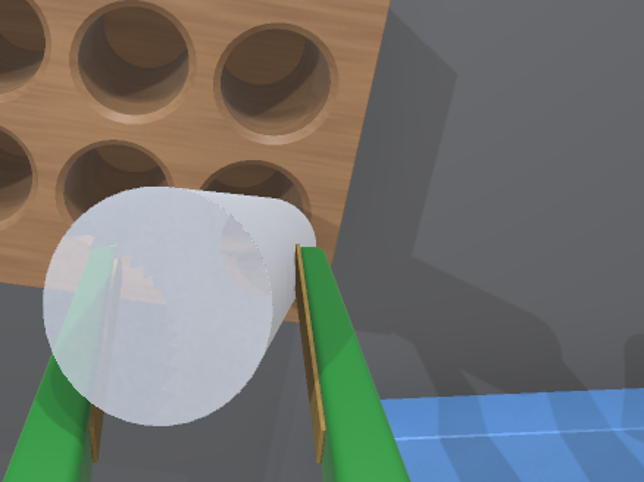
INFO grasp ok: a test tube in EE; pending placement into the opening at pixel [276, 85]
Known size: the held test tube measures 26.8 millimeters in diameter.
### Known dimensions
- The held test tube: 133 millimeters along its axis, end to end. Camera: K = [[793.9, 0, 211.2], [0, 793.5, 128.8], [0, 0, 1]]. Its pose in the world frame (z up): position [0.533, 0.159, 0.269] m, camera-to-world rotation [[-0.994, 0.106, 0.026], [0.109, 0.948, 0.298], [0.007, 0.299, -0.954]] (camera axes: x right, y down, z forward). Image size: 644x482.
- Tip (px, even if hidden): (268, 246)
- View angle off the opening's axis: 15°
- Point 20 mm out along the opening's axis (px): (282, 105)
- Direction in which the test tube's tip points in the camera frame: [0.17, 0.09, 0.98]
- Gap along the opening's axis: 6.1 mm
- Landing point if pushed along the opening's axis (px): (266, 236)
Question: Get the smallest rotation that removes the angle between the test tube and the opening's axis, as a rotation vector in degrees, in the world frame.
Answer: [-24, -8, 0]
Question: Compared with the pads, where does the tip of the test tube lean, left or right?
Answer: Right
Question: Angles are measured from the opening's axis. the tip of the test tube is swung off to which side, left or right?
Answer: right
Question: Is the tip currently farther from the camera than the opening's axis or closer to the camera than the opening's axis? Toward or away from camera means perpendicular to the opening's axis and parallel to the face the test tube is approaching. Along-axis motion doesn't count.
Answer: Farther
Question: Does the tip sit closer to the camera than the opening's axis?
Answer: No
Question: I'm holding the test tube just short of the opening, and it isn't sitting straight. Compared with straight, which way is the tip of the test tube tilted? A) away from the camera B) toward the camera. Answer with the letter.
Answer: A
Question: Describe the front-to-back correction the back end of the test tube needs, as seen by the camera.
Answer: Leaning away from the camera
